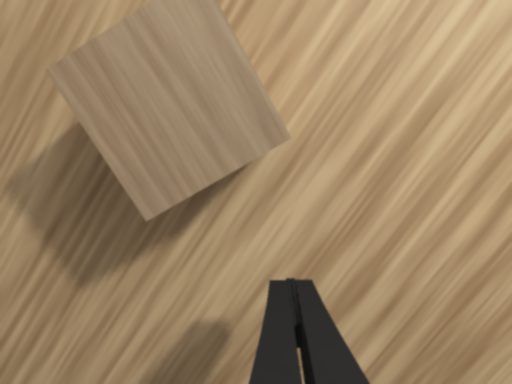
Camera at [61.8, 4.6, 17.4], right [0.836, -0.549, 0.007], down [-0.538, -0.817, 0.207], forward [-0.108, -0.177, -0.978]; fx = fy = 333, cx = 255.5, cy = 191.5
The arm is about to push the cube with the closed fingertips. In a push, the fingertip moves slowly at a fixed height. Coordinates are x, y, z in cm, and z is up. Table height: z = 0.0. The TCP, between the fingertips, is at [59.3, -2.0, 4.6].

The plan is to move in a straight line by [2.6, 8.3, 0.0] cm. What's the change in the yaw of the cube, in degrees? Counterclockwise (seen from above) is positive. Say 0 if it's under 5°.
35
